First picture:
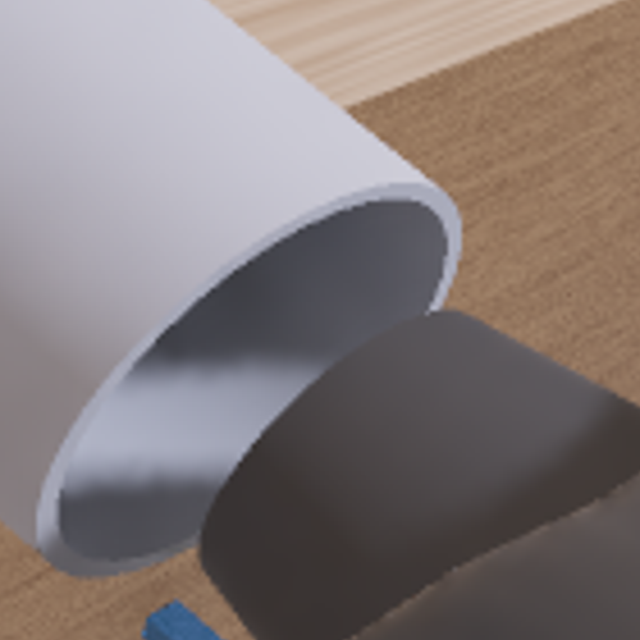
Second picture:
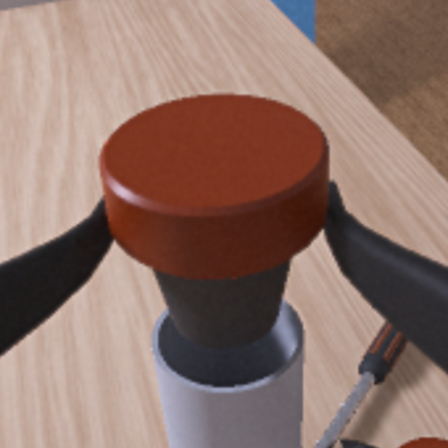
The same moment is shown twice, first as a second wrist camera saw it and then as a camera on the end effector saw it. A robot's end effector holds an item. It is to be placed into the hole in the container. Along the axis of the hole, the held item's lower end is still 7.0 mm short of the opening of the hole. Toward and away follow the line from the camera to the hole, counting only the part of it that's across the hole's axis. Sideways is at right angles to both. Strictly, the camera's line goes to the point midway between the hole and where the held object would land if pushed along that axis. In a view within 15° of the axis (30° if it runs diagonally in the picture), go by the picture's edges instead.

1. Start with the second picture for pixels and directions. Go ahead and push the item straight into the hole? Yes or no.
Yes. It's lined up and straight, so guide it straight in.
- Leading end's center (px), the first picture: [346, 443]
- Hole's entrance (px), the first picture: [268, 378]
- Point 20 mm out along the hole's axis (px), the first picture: [493, 567]
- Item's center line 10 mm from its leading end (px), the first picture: [459, 538]
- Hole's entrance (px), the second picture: [227, 334]
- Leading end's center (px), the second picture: [225, 310]
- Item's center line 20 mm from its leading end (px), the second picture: [219, 232]
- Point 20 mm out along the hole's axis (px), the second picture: [221, 261]
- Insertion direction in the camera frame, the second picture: [0.05, 0.87, 0.49]
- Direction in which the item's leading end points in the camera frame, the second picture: [0.05, 0.87, 0.49]
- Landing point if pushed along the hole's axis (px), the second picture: [227, 334]
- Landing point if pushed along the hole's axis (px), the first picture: [268, 378]
